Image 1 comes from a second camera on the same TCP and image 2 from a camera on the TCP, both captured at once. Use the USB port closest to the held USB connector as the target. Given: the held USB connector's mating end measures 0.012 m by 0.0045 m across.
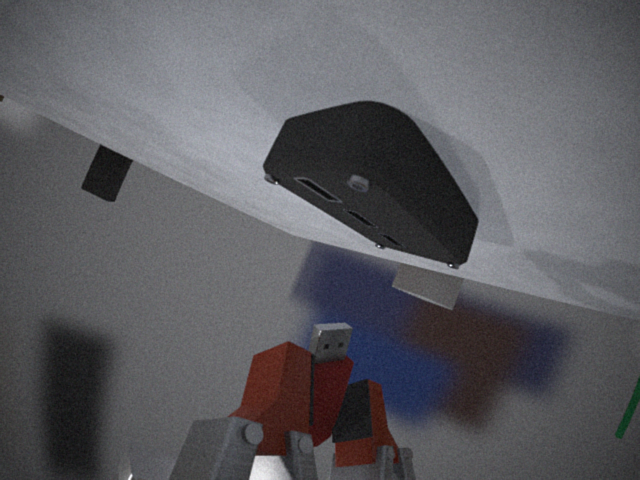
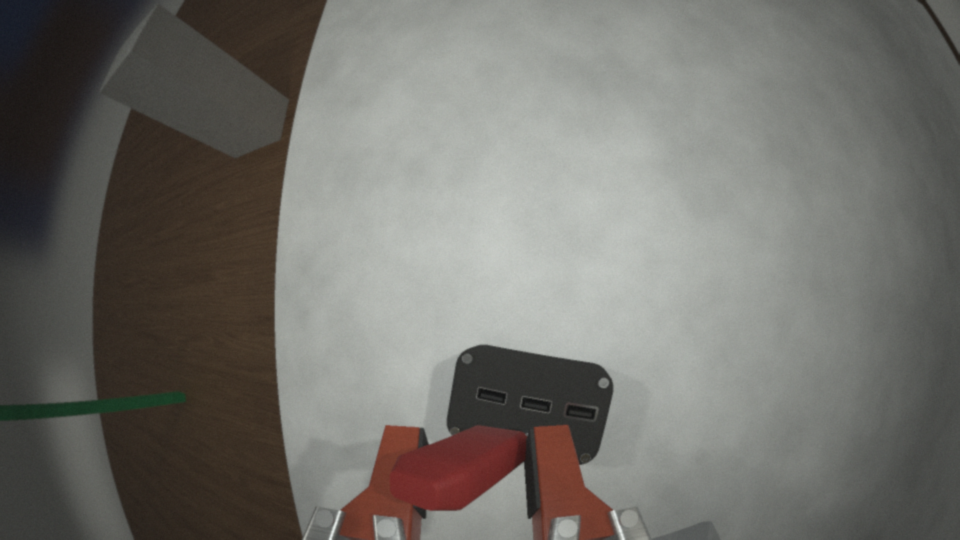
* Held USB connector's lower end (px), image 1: (333, 326)
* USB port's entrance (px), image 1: (361, 219)
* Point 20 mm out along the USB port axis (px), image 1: (336, 279)
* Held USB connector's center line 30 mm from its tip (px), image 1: (315, 400)
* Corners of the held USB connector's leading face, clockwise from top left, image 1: (313, 324), (345, 322), (353, 328), (320, 330)
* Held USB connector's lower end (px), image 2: (514, 434)
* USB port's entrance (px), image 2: (536, 404)
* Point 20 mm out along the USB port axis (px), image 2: (532, 418)
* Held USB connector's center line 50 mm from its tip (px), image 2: (421, 485)
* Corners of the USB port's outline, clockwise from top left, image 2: (522, 396), (551, 401), (549, 412), (520, 407)
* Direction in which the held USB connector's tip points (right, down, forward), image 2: [0.48, 0.17, 0.86]
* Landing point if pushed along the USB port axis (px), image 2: (525, 408)
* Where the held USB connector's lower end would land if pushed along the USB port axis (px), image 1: (374, 225)
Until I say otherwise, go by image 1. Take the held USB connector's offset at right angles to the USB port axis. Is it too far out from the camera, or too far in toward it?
Too far out from the camera, 1.5 mm.
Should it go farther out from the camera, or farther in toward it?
Farther in toward the camera, 1.5 mm.
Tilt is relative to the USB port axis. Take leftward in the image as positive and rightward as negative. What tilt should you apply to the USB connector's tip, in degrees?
-9.2°
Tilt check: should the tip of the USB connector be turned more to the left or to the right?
right
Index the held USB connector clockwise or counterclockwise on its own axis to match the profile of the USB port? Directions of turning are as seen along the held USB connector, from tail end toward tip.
Clockwise
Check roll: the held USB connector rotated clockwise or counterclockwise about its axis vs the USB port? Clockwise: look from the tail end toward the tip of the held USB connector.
Counterclockwise
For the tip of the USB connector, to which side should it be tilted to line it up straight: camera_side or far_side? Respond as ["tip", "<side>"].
["tip", "far_side"]
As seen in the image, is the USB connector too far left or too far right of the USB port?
Too far right
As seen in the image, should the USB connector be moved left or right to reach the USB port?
Left
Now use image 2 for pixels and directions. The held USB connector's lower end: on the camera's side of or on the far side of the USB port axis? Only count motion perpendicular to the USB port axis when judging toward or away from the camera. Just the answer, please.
Far side
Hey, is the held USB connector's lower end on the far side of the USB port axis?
Yes
